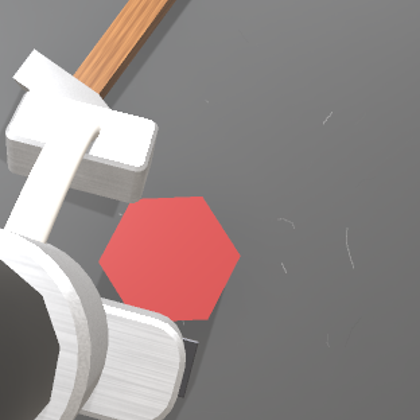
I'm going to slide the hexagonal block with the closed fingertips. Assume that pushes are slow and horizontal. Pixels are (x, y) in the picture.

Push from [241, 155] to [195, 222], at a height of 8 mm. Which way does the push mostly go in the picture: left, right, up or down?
down

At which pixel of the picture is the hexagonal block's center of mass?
[169, 259]

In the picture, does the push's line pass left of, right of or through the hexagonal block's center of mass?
Through it

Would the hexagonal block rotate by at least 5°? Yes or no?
No
